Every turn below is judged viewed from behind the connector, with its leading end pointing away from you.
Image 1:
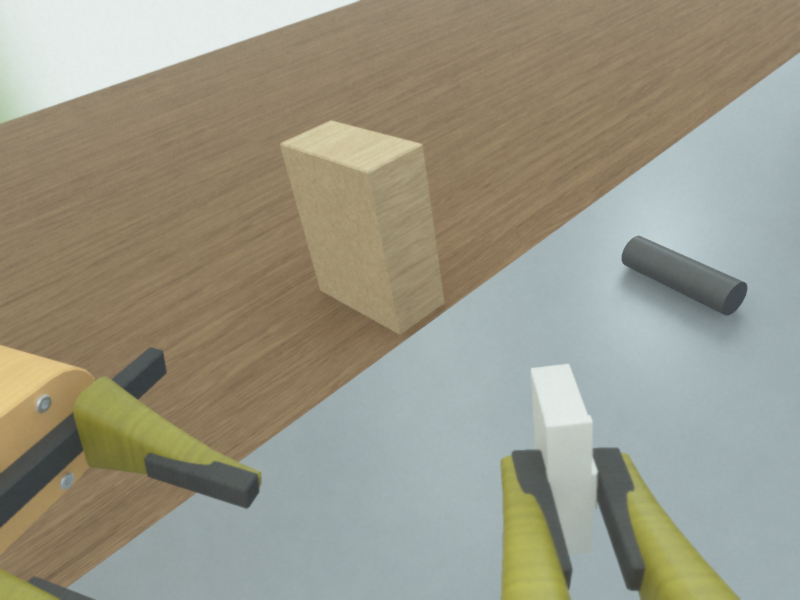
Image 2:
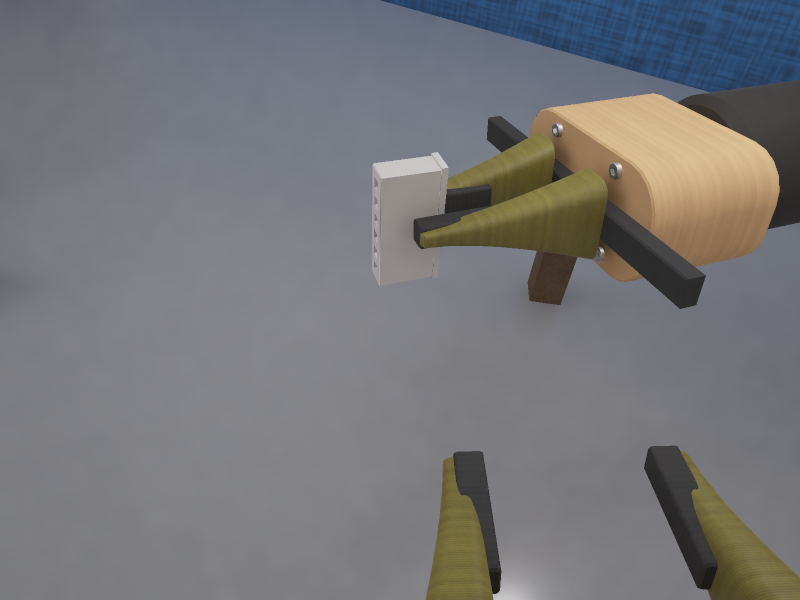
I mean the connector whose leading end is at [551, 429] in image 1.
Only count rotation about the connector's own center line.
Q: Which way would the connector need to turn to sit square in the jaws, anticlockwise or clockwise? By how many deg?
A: Clockwise, 6°
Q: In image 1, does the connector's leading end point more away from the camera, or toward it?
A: Away
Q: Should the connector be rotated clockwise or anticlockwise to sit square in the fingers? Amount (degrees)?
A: Clockwise, 6°
